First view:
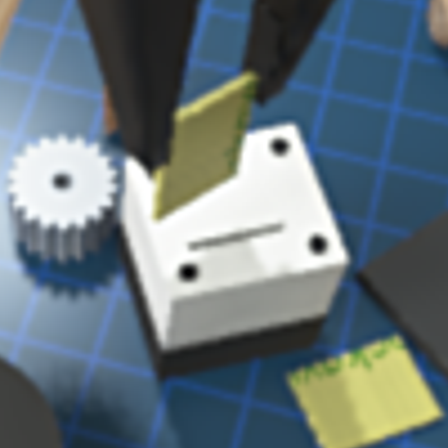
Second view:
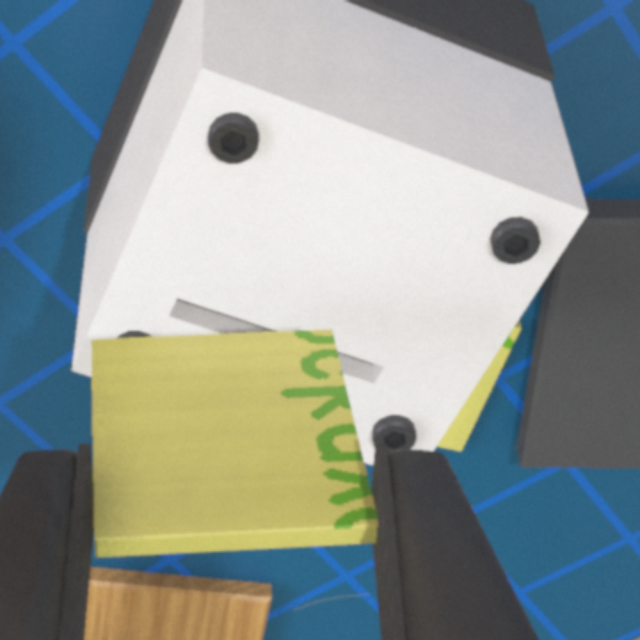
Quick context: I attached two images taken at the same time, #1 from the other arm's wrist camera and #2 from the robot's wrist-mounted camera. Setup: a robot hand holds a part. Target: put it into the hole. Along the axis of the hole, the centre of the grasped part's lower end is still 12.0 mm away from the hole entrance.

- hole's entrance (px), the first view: [237, 236]
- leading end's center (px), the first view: [194, 197]
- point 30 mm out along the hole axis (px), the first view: [255, 164]
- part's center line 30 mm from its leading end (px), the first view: [208, 105]
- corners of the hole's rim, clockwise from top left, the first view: [185, 242], [285, 221], [289, 230], [188, 252]
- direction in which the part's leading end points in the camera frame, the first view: [0.01, 0.56, 0.83]
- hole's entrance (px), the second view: [278, 341]
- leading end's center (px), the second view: [212, 342]
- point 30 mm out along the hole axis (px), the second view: [284, 531]
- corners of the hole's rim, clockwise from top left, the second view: [177, 297], [384, 366], [374, 384], [168, 316]
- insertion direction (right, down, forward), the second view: [0.00, -0.69, 0.73]
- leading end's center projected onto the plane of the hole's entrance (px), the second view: [213, 273]
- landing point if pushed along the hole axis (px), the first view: [190, 224]
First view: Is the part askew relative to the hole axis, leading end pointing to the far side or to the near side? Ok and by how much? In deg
near side, 7°
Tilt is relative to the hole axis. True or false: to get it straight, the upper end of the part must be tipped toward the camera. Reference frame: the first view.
True
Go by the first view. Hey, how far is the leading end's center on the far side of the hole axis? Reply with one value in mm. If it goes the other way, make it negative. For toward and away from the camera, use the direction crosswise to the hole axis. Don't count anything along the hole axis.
0.6
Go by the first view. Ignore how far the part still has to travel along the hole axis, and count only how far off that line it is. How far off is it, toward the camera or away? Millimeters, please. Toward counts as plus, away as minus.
-0.6 mm
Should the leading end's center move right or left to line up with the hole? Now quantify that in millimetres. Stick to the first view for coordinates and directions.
right, 11.4 mm
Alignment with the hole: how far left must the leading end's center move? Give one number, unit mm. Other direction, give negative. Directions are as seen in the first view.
-11.4
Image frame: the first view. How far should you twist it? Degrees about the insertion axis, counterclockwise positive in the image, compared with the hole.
-22
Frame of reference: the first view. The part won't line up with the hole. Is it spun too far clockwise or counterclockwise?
It's spun 22° too far counterclockwise.
